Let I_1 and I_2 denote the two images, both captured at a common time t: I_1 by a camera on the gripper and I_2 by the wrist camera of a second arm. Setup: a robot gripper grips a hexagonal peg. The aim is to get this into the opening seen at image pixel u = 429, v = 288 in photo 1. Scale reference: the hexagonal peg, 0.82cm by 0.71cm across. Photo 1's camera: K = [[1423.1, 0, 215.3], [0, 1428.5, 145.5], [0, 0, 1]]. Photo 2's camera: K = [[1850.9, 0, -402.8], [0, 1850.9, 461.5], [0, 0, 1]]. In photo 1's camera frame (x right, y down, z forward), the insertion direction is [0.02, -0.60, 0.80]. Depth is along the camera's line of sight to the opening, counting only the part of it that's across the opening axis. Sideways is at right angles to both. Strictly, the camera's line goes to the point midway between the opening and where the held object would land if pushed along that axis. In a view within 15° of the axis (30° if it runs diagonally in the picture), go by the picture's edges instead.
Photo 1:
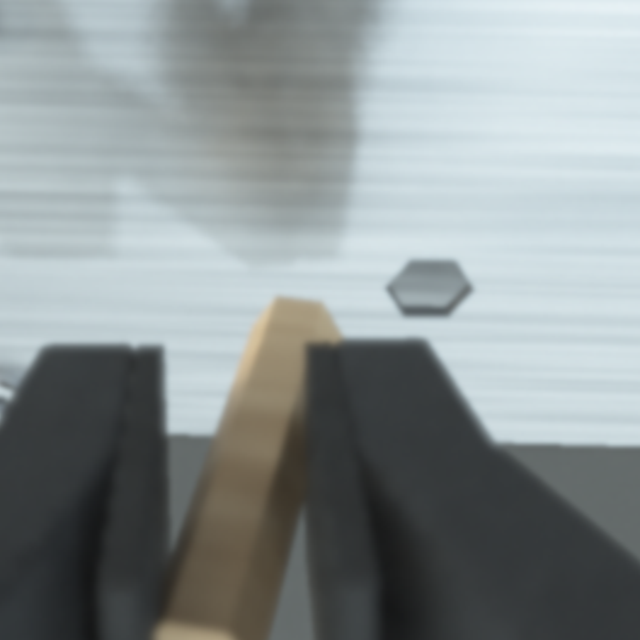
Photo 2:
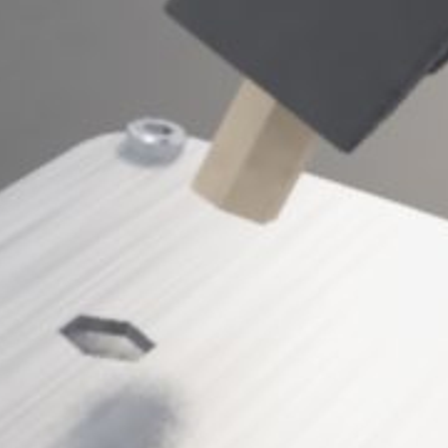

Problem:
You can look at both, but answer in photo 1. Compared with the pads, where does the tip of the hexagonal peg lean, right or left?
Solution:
right
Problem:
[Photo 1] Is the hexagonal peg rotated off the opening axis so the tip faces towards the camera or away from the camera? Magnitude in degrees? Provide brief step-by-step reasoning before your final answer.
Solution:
Tip at [298, 332]
30 mm back along its center line: [223, 578]
If it were straight, that would be at [308, 631]
The difference has a component of 46.1 px towards the camera
At about 8.79 px/mm, that's 46.1 / 8.79 = 5.2 mm
Its tail end leans asin(5.2 / 30) = 10° that way, so its tip points away from the camera
Answer: 10° away
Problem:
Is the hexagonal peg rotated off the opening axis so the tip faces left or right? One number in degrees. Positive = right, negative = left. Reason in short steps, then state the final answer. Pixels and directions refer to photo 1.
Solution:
Tip at [298, 332]
30 mm back along its center line: [223, 578]
If it were straight, that would be at [308, 631]
The difference has a component of 76.5 px left
At about 14.2 px/mm, that's 76.5 / 14.2 = 5.4 mm
Its tail end leans asin(5.4 / 30) = 10° that way, so its tip points right
Answer: 10
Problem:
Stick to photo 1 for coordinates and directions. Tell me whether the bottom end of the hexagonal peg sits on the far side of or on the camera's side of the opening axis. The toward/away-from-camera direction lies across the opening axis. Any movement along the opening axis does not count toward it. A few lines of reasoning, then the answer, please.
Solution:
Photo 1: tip at [298, 332], opening at [429, 288]
Photo 2: tip at [232, 204], opening at [107, 337]
Let g be the gap along the axis, d the offset away from photo 1's camera, and s the offset to the right in photo 1
s ≈ -12.2 mm
In photo 1 it looks 2.3 mm out along the axis: 0.68 g + 0.73 d + 0.05 s = 2.3
In photo 2 it looks 7.3 mm across the axis (right is positive): -0.98 d - 0.2 s = 7.3
Solving: g = 9.6 mm, d = -5.0 mm
Answer: camera's side
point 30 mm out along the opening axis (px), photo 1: [467, 552]
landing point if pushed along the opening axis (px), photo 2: [204, 301]
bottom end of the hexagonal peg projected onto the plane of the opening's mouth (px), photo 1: [295, 260]
